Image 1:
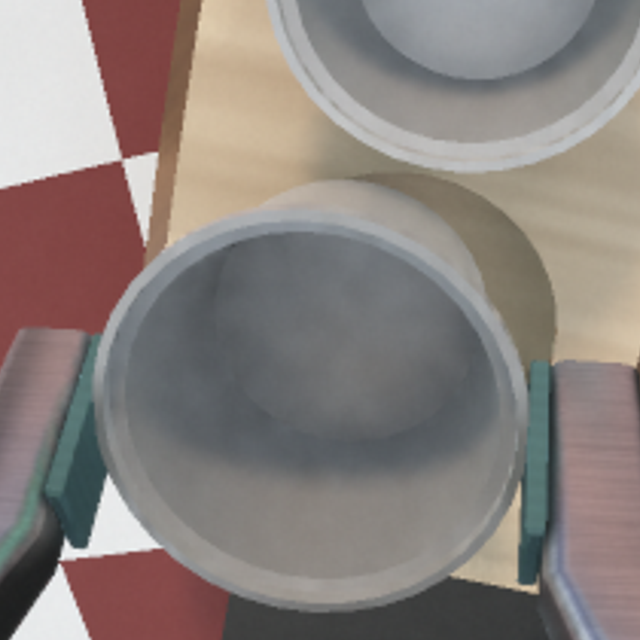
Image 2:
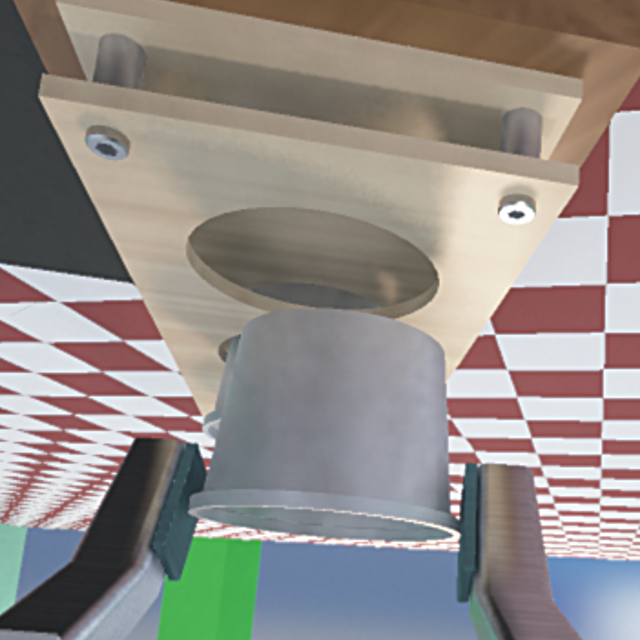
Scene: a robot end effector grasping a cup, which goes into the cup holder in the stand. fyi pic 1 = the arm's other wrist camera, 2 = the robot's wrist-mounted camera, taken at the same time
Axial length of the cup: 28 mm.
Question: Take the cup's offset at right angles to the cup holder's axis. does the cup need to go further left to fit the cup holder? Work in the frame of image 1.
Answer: no

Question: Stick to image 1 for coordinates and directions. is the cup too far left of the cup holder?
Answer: yes

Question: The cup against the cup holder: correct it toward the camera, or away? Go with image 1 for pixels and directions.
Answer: away

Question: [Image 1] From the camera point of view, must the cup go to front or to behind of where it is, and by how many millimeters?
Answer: To behind, 3.0 mm

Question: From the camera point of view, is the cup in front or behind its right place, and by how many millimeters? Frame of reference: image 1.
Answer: In front, 3.0 mm
